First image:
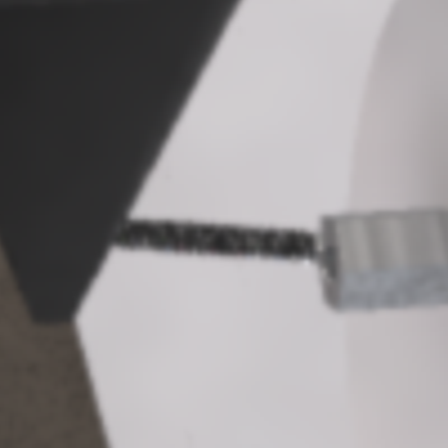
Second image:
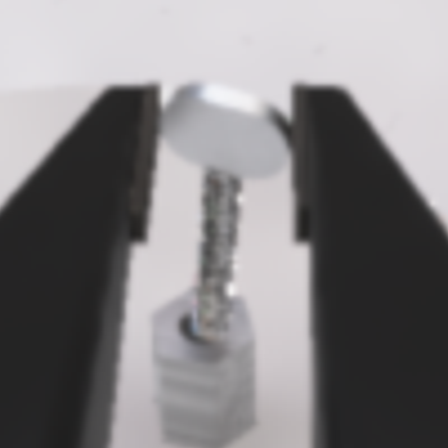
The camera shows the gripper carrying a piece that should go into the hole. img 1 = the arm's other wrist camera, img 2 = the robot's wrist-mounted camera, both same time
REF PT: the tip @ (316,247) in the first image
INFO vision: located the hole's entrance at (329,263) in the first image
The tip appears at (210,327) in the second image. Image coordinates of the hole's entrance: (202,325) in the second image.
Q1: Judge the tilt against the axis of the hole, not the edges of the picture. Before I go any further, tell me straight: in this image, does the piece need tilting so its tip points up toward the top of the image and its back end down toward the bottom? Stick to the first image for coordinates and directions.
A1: Yes

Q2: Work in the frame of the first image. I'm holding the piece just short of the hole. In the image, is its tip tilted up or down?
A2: Down

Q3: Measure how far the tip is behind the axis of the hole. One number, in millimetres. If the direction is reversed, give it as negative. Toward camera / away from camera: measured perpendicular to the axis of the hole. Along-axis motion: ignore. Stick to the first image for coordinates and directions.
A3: -1.0

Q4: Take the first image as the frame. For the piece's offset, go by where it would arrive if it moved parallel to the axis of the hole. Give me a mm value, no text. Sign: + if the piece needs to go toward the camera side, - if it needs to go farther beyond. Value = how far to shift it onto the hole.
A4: -1.0

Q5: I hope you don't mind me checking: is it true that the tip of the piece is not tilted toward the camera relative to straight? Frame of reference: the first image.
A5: Yes

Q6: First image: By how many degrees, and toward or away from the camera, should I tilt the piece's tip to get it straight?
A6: 3 degrees, toward the camera.

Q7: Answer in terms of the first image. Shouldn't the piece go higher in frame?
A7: No

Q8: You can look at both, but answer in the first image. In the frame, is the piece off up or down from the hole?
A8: up
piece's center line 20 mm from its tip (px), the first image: (143,234)
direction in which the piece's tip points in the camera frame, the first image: [0.99, 0.07, 0.10]
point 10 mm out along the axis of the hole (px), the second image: (200,257)
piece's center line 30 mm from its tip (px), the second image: (227,129)
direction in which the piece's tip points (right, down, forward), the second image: [-0.11, 0.77, 0.63]
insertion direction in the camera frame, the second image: [-0.02, 0.84, 0.54]
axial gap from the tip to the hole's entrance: 1.7 mm
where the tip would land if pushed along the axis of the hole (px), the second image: (210,338)
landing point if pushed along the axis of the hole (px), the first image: (330,246)

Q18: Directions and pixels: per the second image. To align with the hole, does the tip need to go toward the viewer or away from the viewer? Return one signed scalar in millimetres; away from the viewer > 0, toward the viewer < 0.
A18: 2.0

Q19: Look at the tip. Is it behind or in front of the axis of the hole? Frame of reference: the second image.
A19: in front
